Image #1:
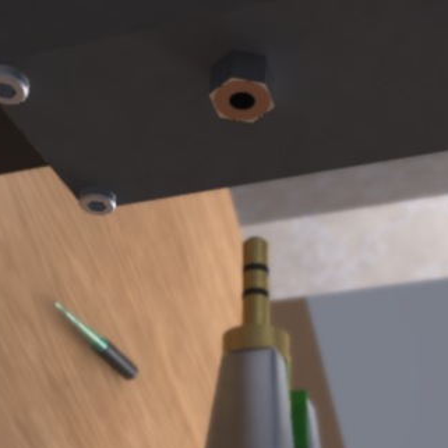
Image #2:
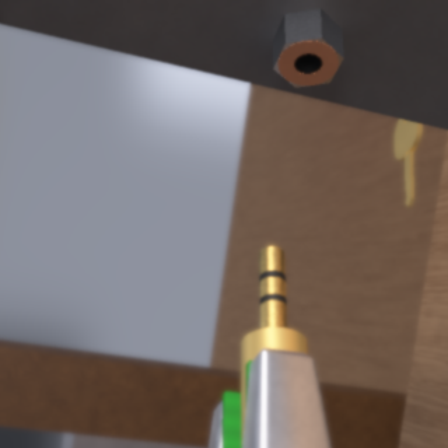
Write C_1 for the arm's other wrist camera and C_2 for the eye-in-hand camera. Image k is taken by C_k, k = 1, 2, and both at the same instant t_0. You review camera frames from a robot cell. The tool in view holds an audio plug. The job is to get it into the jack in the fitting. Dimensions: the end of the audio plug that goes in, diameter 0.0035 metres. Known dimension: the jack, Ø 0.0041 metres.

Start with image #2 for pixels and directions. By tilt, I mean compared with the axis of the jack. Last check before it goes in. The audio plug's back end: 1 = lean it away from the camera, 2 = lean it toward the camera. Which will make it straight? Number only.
1

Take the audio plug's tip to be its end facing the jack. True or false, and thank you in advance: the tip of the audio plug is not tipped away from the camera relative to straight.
False

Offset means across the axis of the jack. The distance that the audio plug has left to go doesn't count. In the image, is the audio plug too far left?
Yes

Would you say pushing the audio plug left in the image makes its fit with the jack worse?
Yes

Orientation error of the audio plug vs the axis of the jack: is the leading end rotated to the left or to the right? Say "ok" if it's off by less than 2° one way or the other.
ok

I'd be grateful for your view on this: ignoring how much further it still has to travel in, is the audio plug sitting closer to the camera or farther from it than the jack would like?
farther
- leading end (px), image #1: (255, 241)
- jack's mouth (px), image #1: (242, 100)
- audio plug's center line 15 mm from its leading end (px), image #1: (255, 345)
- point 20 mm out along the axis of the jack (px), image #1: (239, 211)
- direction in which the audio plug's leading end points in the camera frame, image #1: [-0.01, -0.93, 0.36]
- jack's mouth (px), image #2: (308, 63)
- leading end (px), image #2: (271, 250)
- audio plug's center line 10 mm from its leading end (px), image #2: (273, 315)
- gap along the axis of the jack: 0.029 m
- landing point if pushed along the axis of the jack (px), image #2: (270, 82)
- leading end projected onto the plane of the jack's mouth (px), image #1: (257, 72)

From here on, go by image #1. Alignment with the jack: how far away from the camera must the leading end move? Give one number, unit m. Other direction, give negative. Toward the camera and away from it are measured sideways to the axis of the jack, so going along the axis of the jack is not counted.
+0.006

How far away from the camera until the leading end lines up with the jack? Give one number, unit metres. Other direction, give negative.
+0.006
